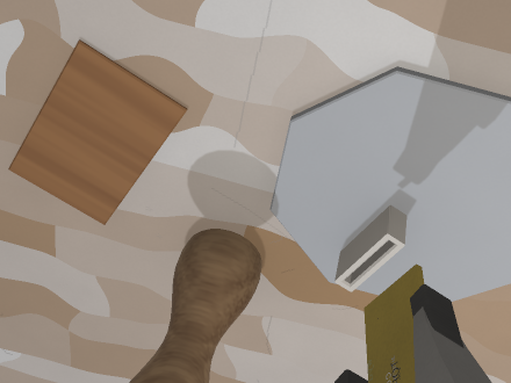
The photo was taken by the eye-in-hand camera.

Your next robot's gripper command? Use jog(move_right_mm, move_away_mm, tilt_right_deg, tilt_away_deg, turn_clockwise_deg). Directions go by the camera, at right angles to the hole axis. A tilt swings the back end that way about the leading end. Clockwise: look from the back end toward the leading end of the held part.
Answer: jog(-7.8, 13.8, -9, -6, 0)
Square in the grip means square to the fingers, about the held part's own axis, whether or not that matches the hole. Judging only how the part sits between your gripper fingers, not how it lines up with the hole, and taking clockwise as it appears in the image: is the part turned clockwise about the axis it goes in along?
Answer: No
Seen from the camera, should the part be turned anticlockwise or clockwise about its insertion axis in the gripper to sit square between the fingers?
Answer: Clockwise
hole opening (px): [368, 264]
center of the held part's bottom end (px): [392, 287]
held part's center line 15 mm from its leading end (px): [396, 334]
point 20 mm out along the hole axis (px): [362, 312]
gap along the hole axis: 21.3 mm
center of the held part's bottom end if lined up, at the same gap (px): [361, 316]
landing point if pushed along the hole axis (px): [396, 235]
